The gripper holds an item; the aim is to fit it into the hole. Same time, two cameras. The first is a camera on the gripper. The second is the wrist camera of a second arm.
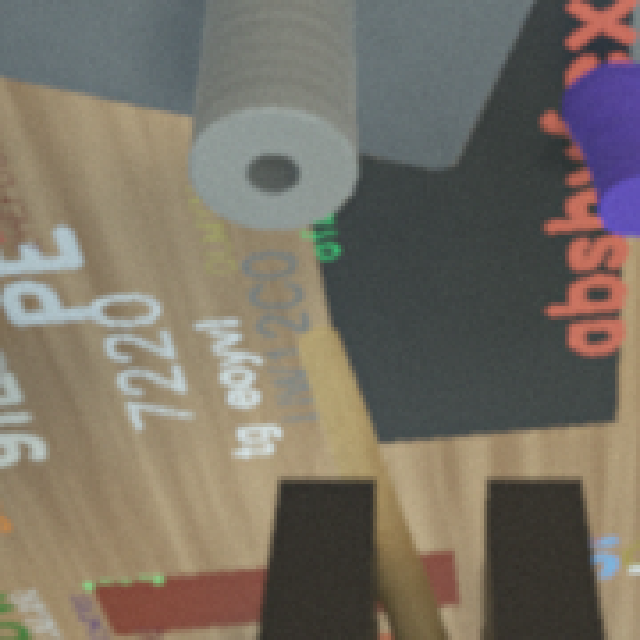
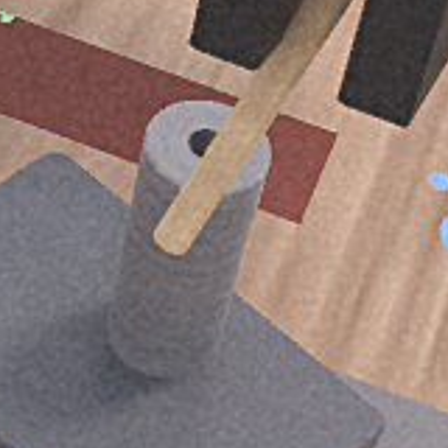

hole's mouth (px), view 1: (273, 174)
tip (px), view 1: (318, 343)
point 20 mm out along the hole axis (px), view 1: (266, 329)
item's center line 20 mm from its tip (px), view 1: (362, 469)
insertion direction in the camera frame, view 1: [-0.06, -0.67, 0.74]
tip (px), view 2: (170, 240)
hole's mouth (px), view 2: (208, 144)
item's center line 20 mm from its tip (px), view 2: (245, 126)
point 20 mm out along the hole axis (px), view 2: (235, 34)
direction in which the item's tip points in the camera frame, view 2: [-0.42, 0.68, 0.60]
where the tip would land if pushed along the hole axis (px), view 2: (165, 262)
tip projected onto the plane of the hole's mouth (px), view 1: (318, 312)

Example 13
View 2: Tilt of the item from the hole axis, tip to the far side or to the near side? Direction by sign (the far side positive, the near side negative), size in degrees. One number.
-8.8

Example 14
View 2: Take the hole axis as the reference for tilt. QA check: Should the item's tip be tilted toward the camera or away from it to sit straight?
The tip should be tilted 8.8° away from the camera.

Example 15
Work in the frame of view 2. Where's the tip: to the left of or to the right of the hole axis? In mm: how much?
left, 2 mm

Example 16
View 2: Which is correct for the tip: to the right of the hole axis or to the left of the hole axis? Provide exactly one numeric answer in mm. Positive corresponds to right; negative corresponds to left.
-2

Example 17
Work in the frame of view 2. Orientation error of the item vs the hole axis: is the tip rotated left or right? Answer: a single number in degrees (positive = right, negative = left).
-15.5

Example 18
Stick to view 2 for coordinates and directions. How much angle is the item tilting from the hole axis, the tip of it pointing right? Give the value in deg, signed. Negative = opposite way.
-15.5

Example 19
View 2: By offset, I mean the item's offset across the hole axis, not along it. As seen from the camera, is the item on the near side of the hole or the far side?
near

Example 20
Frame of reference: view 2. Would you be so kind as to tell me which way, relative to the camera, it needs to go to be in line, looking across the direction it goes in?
Away from the camera

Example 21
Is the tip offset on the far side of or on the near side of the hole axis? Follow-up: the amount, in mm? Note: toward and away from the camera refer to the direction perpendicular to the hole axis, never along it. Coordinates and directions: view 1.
far side, 21 mm

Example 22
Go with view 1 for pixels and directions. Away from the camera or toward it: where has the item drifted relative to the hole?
Away from it

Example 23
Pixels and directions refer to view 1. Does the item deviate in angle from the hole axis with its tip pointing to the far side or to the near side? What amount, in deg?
far side, 13.3°

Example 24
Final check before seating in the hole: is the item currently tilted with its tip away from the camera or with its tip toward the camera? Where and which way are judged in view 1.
It is tilted with its tip 13.3° away from the camera.

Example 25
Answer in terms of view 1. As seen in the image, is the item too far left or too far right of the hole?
Too far right

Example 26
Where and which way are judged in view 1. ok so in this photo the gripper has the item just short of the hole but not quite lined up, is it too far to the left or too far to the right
too far to the right
